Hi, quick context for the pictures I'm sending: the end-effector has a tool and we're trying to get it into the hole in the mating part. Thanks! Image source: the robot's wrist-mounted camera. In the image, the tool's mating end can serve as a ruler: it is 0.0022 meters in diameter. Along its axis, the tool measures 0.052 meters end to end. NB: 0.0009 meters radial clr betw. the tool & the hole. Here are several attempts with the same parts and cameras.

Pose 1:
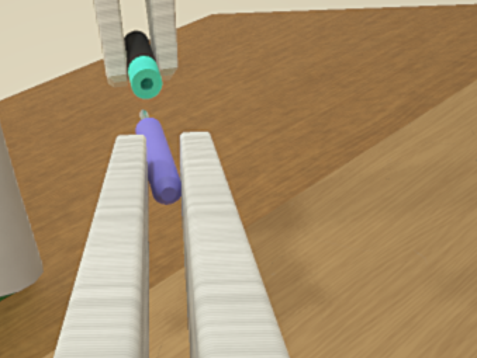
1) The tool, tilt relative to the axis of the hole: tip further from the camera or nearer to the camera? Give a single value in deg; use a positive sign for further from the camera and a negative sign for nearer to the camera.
4.0
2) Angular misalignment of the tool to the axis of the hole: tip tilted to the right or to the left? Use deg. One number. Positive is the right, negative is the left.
-1.3
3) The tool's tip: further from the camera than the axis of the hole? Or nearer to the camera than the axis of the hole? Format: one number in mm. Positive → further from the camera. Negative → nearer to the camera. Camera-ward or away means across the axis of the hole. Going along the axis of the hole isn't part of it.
-1
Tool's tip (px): (142, 110)

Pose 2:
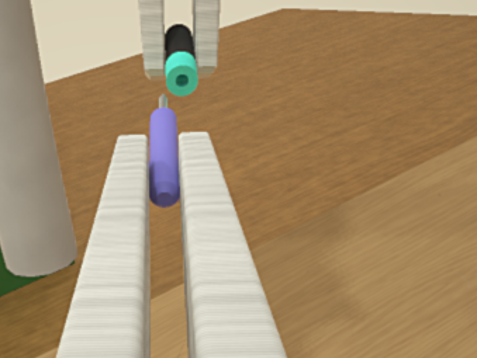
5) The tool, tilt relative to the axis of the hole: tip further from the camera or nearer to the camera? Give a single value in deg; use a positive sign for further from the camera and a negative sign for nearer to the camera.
-0.7
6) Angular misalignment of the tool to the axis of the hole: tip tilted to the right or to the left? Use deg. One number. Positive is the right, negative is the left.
0.5
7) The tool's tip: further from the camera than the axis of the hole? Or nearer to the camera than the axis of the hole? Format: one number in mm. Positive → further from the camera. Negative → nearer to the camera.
-3
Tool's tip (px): (163, 94)

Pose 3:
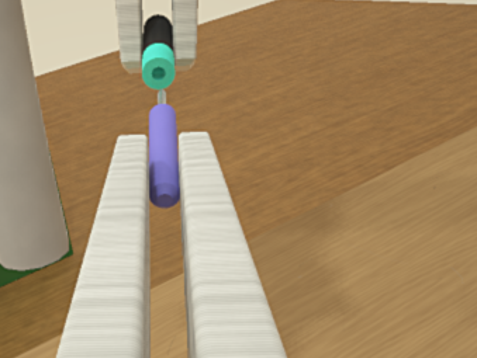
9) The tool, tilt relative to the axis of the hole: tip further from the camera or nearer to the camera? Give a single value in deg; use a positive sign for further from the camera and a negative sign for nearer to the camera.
-2.2
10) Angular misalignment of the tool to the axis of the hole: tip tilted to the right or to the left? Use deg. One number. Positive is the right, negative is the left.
-0.1
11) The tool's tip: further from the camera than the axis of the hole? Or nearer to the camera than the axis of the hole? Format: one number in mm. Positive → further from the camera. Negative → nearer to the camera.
0
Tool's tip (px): (161, 88)

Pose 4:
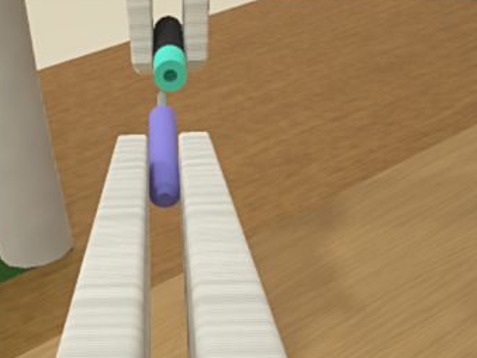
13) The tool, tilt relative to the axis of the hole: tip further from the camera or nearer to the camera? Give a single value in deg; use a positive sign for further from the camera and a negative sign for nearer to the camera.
-0.7
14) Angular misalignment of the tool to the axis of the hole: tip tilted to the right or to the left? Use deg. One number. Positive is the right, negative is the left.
-0.1
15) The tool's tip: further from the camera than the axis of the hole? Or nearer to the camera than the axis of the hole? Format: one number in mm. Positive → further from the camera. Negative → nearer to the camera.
-1
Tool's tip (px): (161, 91)

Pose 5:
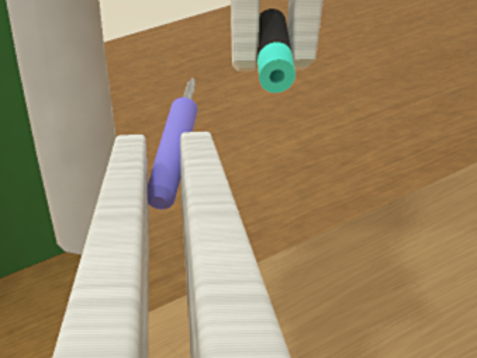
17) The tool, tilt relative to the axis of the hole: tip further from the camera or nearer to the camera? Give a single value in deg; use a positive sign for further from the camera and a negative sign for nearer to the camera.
-3.8
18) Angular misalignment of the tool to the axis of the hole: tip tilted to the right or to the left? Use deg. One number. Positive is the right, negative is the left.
6.7
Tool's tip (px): (193, 78)

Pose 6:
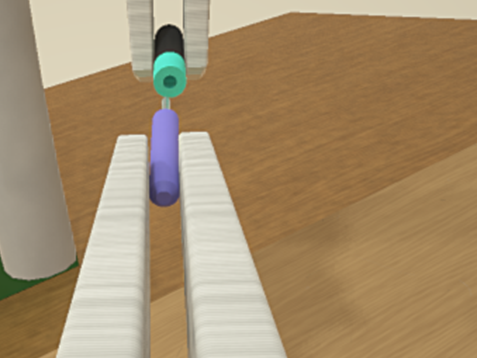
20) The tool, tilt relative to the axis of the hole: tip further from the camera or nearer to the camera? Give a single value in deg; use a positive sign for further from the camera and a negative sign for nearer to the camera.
-0.1
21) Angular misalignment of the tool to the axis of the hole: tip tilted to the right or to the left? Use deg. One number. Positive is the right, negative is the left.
0.9
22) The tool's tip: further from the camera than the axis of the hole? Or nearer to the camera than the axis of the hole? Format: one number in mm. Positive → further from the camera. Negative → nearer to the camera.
0
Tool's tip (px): (166, 96)

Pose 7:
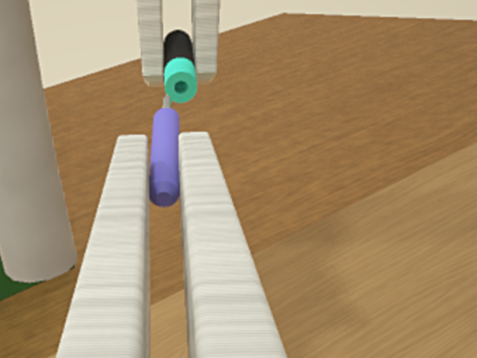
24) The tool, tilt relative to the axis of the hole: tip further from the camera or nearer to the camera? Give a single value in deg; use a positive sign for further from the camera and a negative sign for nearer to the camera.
-0.7
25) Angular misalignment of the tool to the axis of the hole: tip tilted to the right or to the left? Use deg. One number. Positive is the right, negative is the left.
2.0
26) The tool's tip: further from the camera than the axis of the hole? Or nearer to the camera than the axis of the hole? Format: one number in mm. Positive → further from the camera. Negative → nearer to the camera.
-3
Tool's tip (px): (167, 94)

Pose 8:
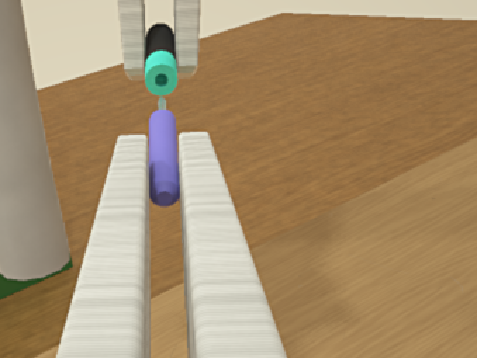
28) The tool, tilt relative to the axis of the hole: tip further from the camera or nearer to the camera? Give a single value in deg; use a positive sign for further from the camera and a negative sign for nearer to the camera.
0.0
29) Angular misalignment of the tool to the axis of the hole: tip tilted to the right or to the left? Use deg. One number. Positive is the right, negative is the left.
0.0
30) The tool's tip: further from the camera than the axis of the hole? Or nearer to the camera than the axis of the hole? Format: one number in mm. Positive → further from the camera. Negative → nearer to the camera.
0
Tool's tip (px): (161, 97)
